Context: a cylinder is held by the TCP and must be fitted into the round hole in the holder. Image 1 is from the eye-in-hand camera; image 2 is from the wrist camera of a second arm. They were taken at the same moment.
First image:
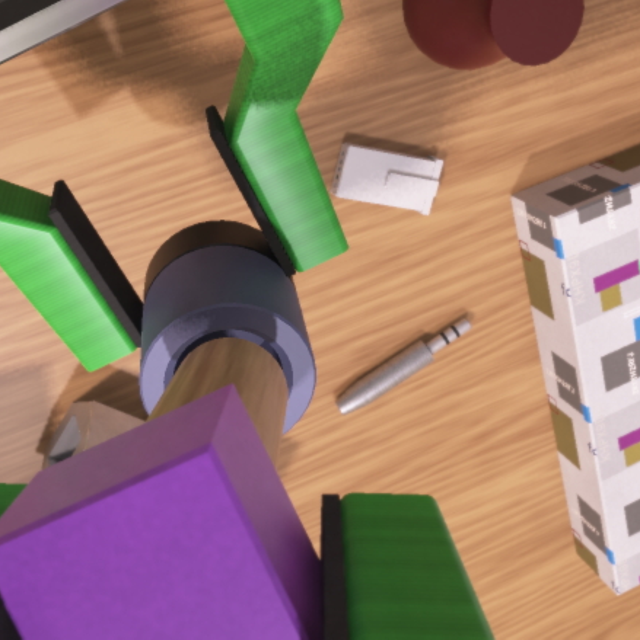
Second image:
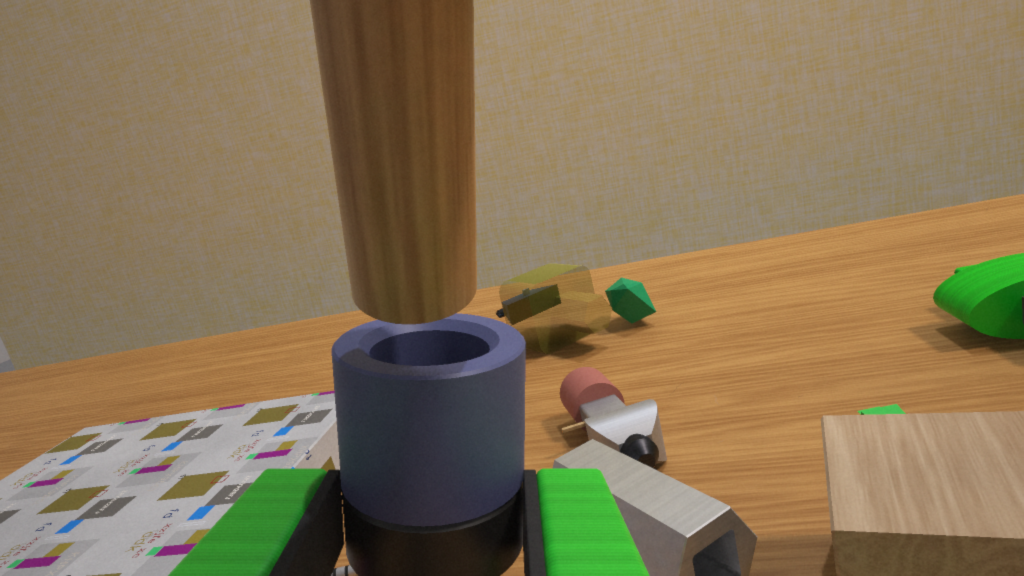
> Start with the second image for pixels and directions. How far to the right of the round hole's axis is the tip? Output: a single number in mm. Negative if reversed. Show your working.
Tip at (414, 286), round hole at (429, 339)
Gap along the axis ≈ 8.6 mm
Pushed straight in, it lands at (417, 348)
Its miss has a component of 12.9 px to the left
Scale that way ≈ 7.37 px/mm
Offset = 12.9 / 7.37 = 1.8 mm
Answer: -1.8
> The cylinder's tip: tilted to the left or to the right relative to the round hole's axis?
Right
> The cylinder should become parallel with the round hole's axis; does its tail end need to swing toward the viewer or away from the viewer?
Away
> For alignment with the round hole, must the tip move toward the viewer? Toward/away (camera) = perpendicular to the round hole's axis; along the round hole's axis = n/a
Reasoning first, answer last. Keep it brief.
The second image: tip at (414, 286), round hole at (429, 339)
The first image: tip at (230, 394), round hole at (229, 382)
Let g be the gap along the axis, d the offset away from the second image's camera, and s the offset to the right in the second image
s ≈ -1.8 mm
In the second image it looks 7.0 mm out along the axis: 0.94 g + 0.33 d = 7.0
In the first image it looks 1.6 mm out along the axis: 0.54 g + 0.74 d + 0.41 s = 1.6
Solving: g = 8.5 mm, d = -3.1 mm
Answer: No
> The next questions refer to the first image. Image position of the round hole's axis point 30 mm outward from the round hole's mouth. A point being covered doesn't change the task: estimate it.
(243, 517)
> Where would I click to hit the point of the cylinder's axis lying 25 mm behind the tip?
(207, 456)
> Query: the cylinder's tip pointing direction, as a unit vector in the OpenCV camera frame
[0.04, -0.11, 0.99]
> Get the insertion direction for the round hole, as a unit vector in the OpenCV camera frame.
[-0.12, -0.39, 0.91]
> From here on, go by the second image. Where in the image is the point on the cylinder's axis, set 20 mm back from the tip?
(403, 141)
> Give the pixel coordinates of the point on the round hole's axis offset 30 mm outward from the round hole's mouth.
(422, 117)
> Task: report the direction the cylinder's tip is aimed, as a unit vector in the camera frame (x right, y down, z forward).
[-0.01, 0.83, 0.56]
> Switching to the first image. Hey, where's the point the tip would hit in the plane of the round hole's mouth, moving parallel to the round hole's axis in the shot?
(226, 362)
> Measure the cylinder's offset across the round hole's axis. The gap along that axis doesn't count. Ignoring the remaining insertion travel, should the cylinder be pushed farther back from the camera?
Yes.
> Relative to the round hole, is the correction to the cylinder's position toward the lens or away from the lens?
Away from the lens
